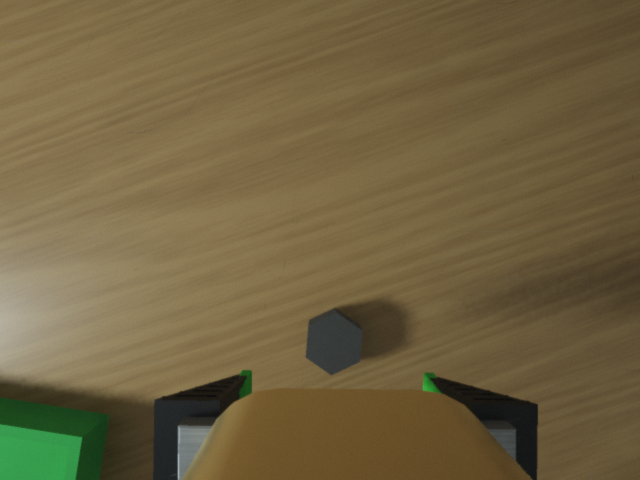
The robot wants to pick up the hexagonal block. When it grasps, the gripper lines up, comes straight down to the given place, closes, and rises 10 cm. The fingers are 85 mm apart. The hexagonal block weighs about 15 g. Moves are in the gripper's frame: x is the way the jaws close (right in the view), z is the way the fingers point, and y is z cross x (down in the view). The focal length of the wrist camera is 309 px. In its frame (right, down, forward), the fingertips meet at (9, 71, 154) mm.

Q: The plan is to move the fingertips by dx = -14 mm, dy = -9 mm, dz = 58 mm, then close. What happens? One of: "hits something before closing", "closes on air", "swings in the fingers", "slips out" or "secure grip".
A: secure grip

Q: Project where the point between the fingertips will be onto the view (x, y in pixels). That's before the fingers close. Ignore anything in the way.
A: (312, 330)
